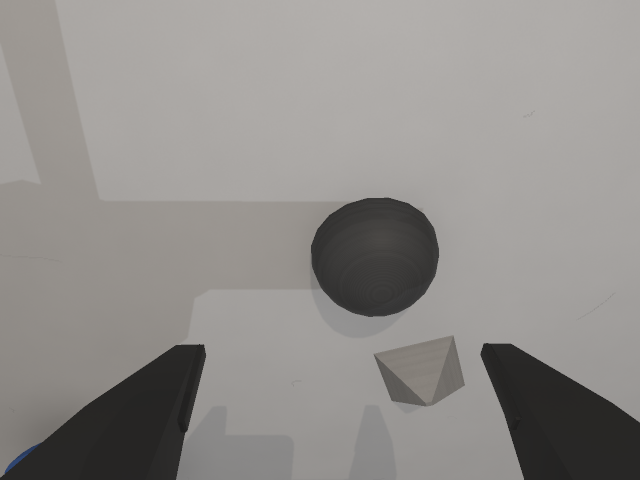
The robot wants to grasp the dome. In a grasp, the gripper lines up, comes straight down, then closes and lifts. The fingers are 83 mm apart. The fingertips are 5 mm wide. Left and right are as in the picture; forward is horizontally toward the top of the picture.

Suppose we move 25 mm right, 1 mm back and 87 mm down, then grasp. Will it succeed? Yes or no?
No

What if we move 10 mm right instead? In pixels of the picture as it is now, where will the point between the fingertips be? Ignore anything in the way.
(378, 348)

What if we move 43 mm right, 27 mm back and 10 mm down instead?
(461, 378)
